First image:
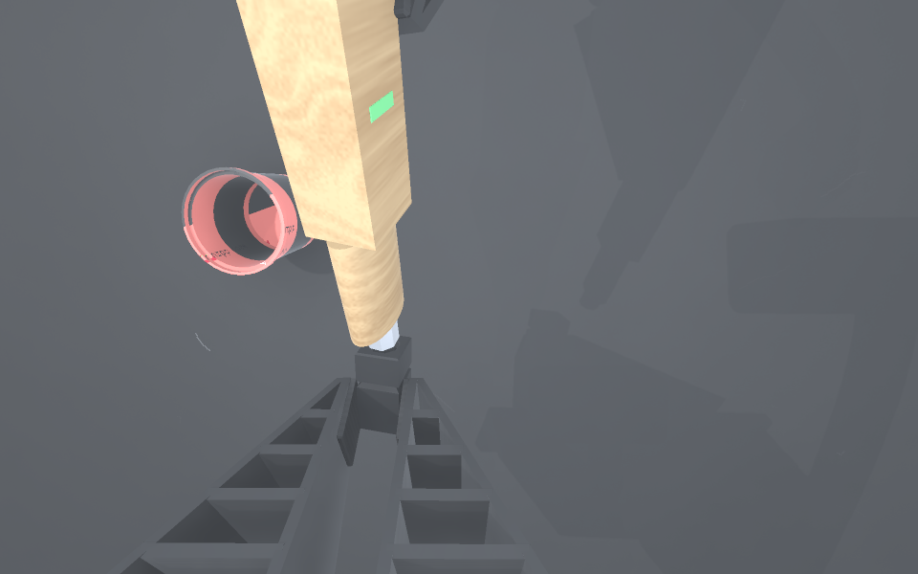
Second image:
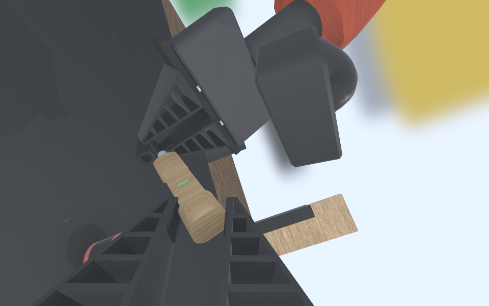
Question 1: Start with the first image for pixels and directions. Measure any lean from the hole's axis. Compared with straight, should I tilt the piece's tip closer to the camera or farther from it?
Closer to the camera.

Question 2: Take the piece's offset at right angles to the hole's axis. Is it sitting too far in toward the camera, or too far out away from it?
Too far in toward the camera

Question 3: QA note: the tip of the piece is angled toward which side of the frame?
Right
